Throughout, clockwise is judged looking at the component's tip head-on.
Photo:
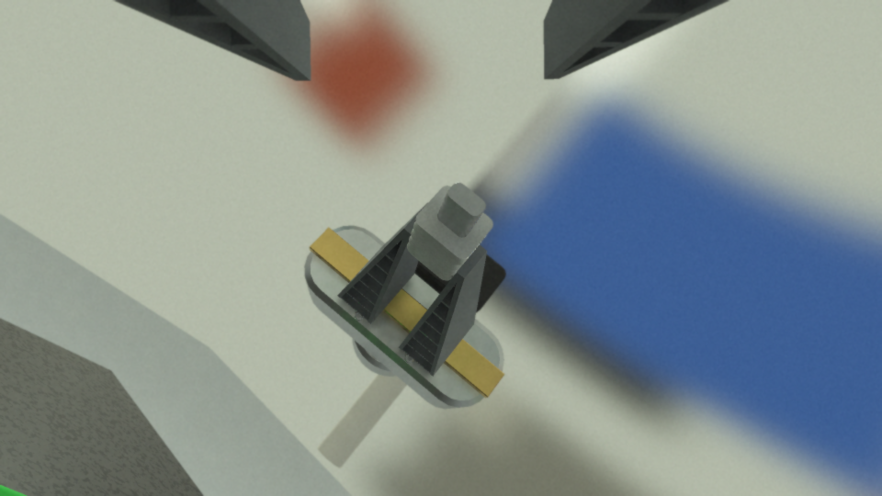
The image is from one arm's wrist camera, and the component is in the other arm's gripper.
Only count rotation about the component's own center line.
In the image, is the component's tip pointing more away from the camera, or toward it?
Toward
